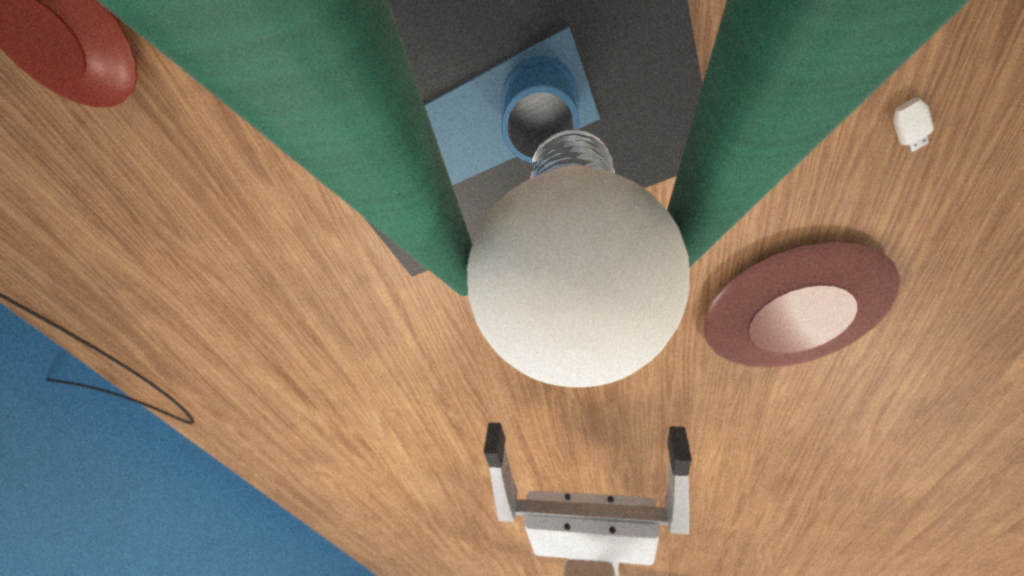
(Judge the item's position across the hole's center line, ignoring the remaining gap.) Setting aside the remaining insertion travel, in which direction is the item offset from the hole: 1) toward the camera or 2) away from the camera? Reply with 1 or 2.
1
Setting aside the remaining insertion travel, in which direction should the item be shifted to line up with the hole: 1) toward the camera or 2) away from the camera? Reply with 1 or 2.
2
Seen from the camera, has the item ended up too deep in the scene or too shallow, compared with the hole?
Too shallow
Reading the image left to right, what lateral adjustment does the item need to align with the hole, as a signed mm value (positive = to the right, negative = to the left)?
-10 mm
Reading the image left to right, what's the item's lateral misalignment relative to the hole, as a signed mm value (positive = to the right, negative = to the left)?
+10 mm
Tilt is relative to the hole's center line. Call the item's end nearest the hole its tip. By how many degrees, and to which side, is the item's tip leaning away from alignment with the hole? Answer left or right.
3 degrees, right
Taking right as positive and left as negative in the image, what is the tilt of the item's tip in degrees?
3°
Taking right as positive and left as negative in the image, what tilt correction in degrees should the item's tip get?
-3°
